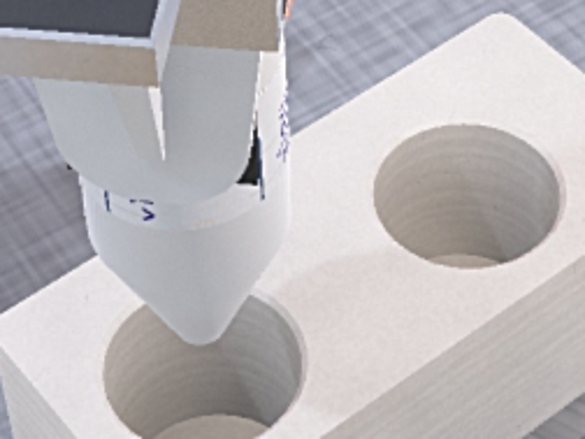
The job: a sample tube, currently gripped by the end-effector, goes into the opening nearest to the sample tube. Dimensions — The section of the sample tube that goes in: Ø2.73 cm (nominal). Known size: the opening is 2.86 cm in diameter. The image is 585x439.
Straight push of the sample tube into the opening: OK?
Yes. It's lined up and straight, so push it straight in.
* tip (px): (200, 324)
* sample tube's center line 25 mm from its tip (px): (189, 209)
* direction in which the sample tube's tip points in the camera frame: [0.04, 0.75, 0.67]
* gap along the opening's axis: 8.7 mm
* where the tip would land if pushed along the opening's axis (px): (204, 362)
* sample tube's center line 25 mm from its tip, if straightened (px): (189, 209)
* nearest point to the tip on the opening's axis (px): (198, 325)
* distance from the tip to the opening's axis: 0.4 mm
